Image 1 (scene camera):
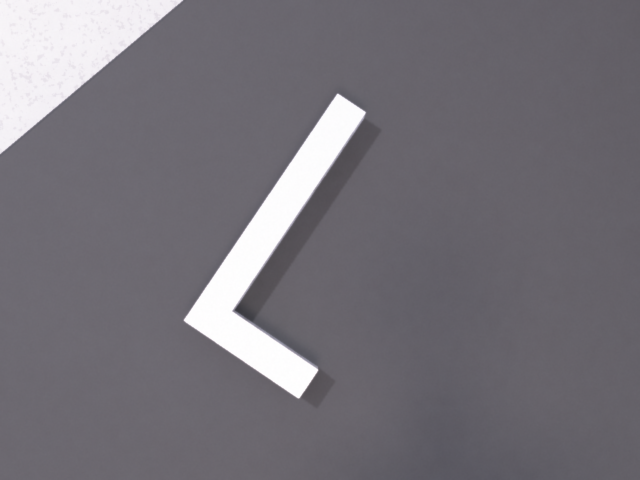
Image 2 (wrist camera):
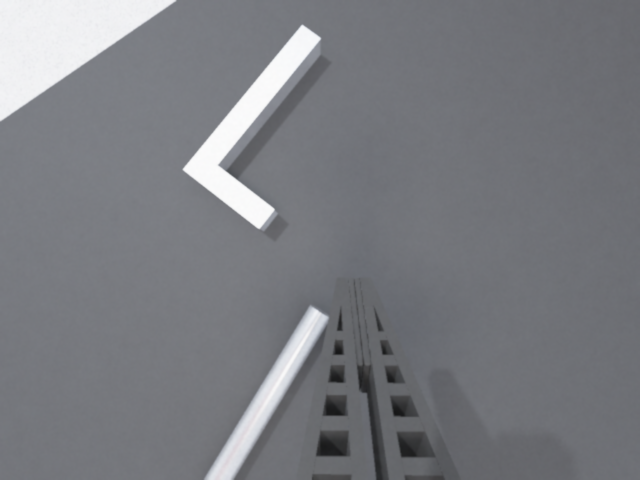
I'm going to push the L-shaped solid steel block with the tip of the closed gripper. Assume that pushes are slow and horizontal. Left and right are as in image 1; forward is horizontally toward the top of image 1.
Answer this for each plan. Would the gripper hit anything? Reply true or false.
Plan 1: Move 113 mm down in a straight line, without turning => false
